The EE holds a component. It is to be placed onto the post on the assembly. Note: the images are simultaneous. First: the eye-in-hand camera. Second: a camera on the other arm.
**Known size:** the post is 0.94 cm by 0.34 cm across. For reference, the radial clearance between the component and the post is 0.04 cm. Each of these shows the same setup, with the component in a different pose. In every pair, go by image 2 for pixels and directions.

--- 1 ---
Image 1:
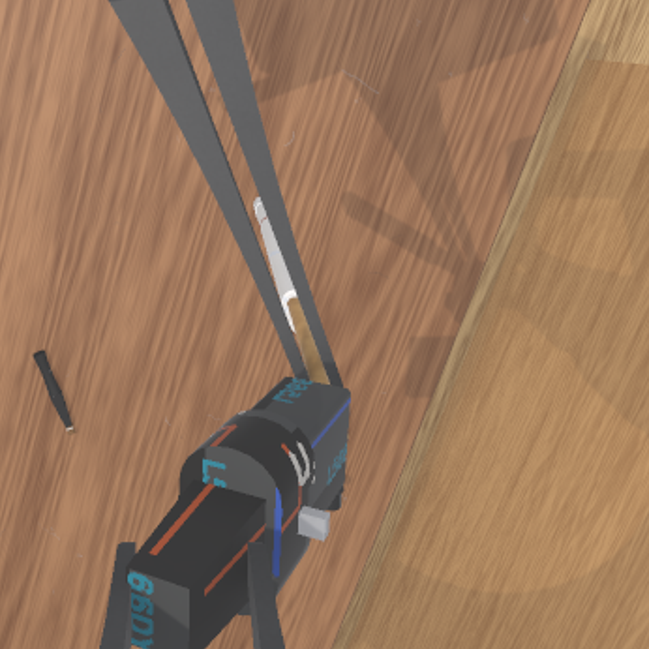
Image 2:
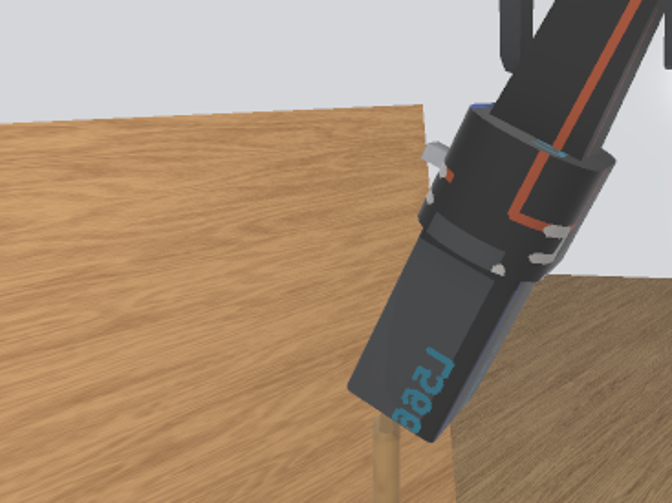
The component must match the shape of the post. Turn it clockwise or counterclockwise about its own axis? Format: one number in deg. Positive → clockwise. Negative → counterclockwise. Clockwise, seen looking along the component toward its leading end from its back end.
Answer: -21
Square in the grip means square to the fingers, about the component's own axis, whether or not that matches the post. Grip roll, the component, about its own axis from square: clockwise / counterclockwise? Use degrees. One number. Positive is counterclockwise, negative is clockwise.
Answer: -1
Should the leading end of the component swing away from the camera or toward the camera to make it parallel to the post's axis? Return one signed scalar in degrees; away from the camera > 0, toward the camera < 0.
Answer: -14
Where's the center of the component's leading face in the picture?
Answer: (414, 390)
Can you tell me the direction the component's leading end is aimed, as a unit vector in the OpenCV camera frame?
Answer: [-0.40, 0.86, 0.31]

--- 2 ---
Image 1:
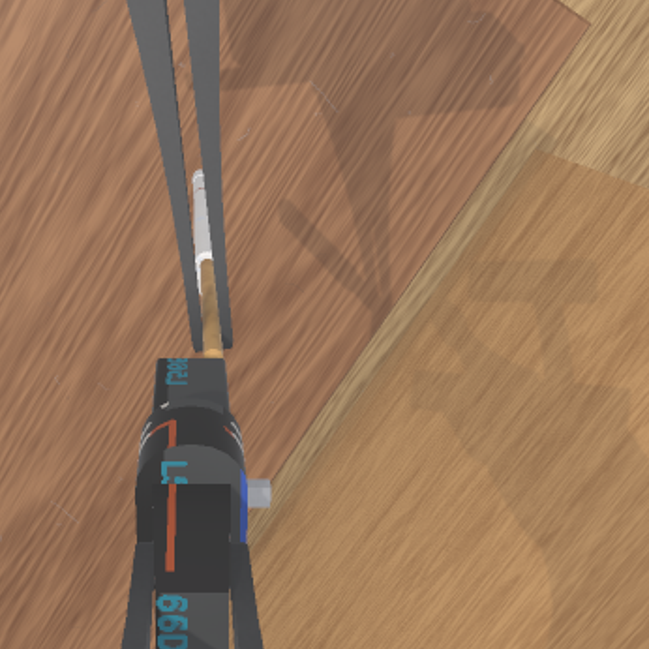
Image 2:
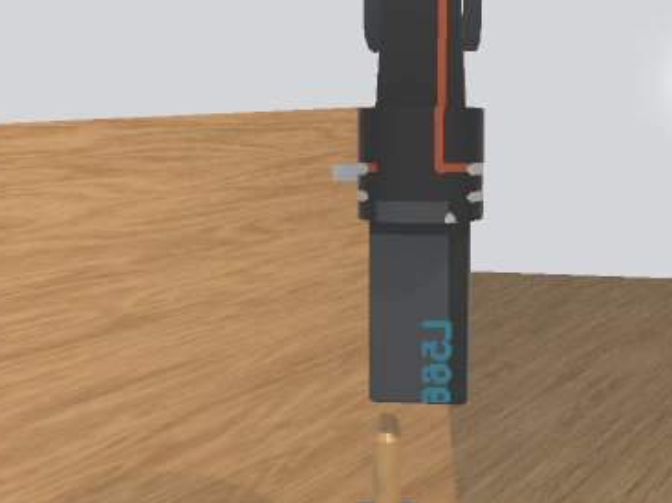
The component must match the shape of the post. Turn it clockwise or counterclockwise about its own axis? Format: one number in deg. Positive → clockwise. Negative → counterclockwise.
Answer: -6
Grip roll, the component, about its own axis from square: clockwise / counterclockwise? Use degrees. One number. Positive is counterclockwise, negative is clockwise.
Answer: 0
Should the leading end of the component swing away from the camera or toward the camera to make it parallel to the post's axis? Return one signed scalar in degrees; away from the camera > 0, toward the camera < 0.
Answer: 0
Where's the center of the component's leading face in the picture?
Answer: (422, 382)
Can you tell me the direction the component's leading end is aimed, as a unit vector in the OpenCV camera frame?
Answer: [0.00, 0.99, 0.10]
